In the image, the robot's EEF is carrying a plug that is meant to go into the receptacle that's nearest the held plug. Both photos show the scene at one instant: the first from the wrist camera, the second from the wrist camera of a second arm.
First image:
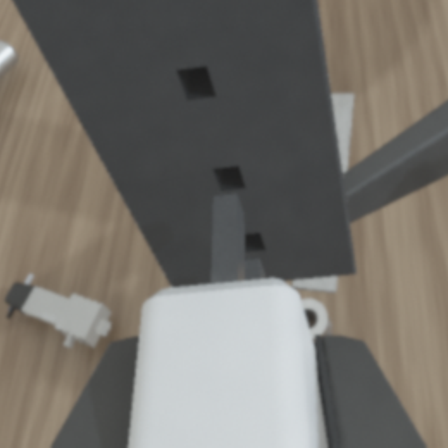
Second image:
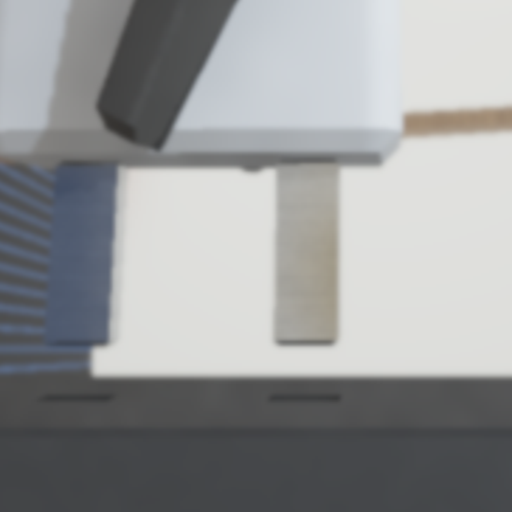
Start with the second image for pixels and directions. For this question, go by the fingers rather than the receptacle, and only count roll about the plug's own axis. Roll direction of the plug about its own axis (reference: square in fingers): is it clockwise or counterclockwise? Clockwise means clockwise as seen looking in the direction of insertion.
Counterclockwise
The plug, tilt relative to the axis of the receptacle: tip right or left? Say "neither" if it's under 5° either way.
neither
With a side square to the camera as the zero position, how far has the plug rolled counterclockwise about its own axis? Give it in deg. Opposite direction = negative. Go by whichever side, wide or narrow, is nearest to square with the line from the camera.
-10
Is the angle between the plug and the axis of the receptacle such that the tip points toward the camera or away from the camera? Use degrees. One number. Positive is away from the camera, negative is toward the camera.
0
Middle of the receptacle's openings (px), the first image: [241, 212]
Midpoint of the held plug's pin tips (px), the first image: [241, 235]
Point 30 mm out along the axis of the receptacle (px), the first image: [242, 385]
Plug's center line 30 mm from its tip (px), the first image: [242, 420]
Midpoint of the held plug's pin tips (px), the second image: [194, 345]
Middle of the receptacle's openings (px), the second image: [191, 397]
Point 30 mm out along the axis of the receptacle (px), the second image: [203, 88]
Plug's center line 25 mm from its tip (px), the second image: [203, 90]
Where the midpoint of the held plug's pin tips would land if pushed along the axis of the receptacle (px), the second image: [192, 397]
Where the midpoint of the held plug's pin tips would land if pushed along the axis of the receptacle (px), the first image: [240, 212]
